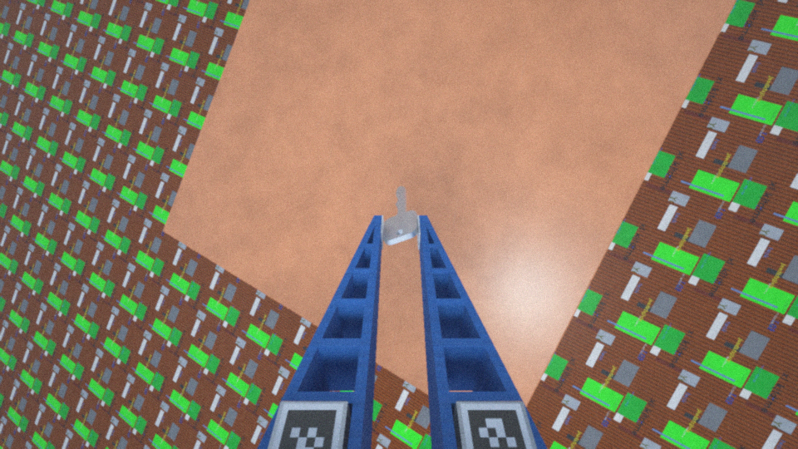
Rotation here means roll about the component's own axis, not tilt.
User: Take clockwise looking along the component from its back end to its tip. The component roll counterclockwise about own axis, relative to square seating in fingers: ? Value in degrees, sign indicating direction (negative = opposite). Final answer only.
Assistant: 24

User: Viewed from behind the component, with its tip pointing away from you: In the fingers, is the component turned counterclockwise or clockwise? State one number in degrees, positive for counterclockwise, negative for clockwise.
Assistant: 24

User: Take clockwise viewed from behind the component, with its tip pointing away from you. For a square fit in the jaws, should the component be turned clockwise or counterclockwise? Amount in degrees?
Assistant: clockwise, 24 degrees

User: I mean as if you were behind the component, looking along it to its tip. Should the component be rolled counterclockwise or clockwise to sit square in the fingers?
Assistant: clockwise
